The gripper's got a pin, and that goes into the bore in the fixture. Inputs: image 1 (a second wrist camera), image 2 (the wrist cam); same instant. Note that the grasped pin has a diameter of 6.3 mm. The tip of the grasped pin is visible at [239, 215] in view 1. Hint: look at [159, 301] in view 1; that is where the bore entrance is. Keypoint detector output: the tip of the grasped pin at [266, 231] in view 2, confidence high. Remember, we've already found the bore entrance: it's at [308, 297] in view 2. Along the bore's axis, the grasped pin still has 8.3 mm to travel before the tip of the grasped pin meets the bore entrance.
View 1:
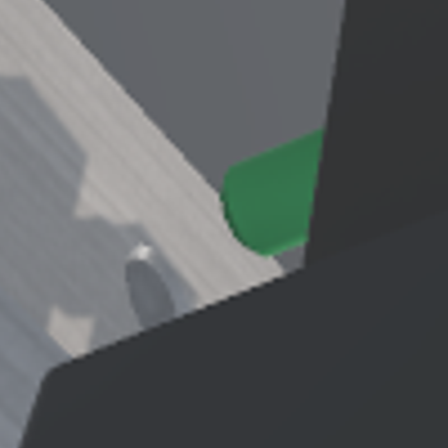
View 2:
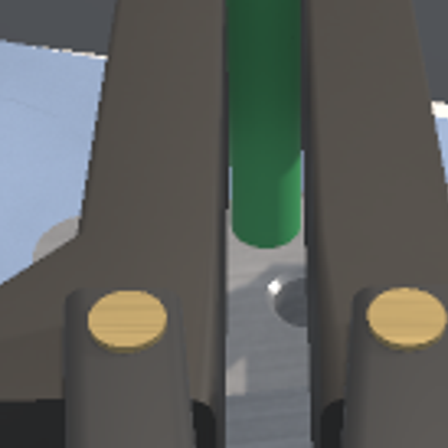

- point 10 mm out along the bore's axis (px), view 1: [293, 248]
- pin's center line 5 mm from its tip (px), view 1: [307, 187]
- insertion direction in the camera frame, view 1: [-0.89, 0.36, 0.28]
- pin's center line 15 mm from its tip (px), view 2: [264, 102]
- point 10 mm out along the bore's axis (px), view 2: [309, 217]
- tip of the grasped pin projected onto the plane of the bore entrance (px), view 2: [266, 297]
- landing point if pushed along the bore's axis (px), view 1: [127, 261]
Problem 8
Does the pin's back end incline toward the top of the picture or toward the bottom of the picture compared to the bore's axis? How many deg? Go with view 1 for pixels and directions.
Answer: 0 degrees
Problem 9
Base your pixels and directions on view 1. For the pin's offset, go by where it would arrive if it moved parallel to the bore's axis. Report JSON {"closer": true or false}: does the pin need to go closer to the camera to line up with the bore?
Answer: {"closer": false}
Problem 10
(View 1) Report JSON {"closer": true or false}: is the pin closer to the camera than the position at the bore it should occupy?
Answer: {"closer": true}
